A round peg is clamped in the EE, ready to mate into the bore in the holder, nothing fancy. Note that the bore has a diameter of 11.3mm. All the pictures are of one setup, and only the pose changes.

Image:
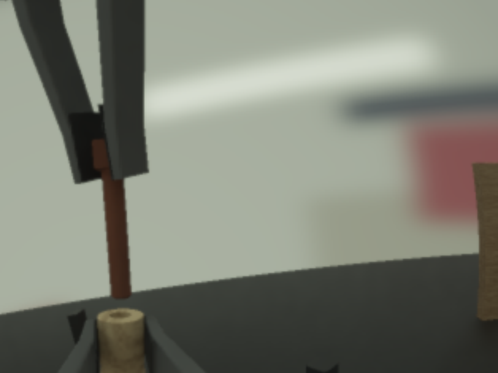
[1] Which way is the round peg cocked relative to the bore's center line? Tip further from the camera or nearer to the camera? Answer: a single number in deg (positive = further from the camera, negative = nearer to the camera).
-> 0.4
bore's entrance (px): (120, 314)
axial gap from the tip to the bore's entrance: 10 mm

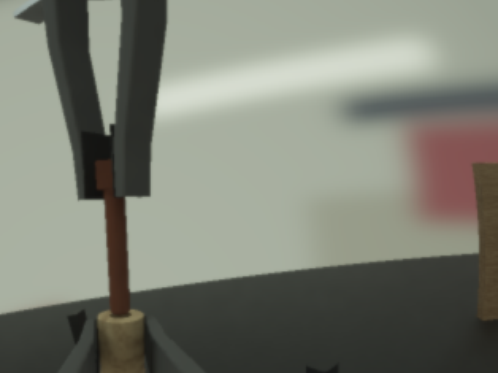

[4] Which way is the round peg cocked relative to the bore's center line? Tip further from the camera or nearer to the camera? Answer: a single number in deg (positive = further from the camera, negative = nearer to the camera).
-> 0.0
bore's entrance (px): (120, 314)
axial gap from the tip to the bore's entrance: 1 mm

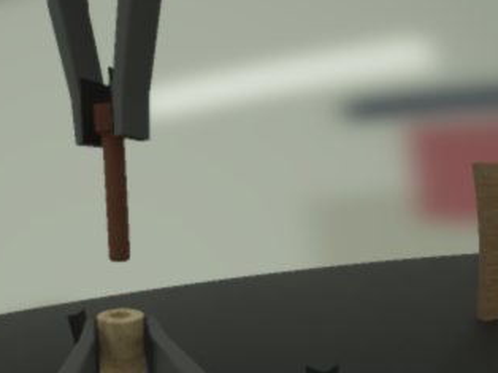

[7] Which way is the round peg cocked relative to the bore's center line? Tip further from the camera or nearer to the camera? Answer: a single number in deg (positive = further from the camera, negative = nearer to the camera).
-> 0.0
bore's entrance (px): (120, 314)
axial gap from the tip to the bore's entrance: 28 mm

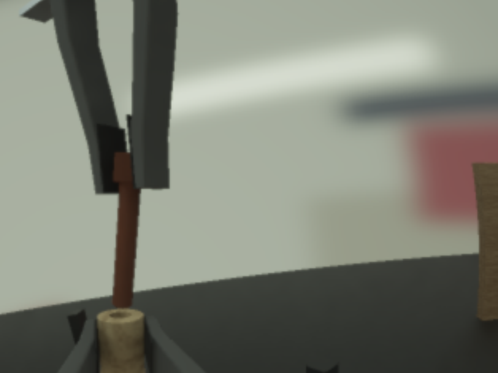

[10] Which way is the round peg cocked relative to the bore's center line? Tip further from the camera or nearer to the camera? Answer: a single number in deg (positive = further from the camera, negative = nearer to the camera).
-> 4.6
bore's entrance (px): (120, 314)
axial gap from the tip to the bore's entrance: 4 mm
